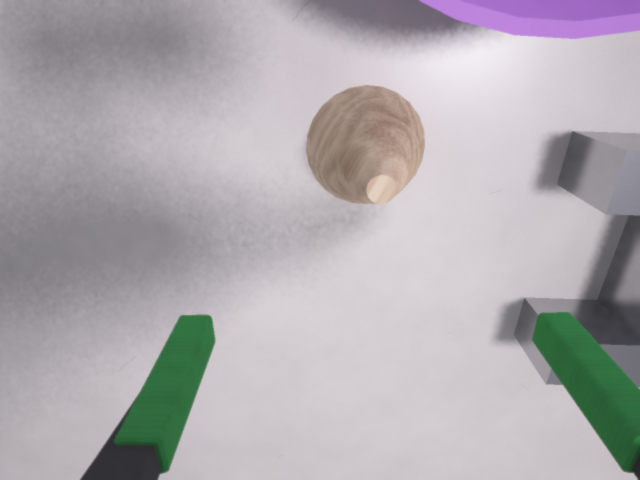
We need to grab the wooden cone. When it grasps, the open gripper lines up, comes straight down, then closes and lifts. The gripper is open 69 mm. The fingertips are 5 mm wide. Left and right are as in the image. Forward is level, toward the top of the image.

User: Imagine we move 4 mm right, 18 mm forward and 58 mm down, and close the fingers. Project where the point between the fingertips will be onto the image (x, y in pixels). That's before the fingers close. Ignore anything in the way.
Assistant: [369, 171]

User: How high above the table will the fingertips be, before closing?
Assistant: 32 mm

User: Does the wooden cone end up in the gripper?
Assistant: Yes

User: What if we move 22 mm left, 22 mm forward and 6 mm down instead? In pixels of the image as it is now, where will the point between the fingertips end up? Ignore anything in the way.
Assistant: [269, 223]

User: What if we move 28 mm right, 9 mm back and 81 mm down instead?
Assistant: [420, 220]

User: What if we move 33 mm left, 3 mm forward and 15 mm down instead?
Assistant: [233, 276]

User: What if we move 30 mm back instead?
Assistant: [365, 427]
